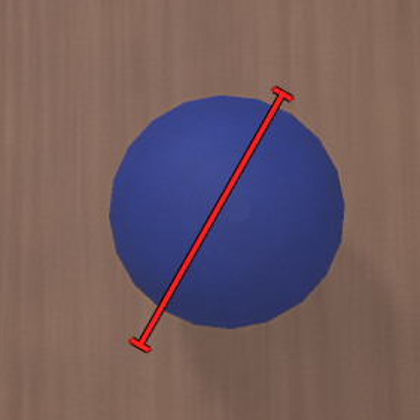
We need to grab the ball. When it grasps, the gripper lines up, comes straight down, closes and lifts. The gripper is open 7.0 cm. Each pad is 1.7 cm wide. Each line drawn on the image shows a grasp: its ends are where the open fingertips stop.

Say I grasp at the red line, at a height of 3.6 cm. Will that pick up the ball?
Yes.
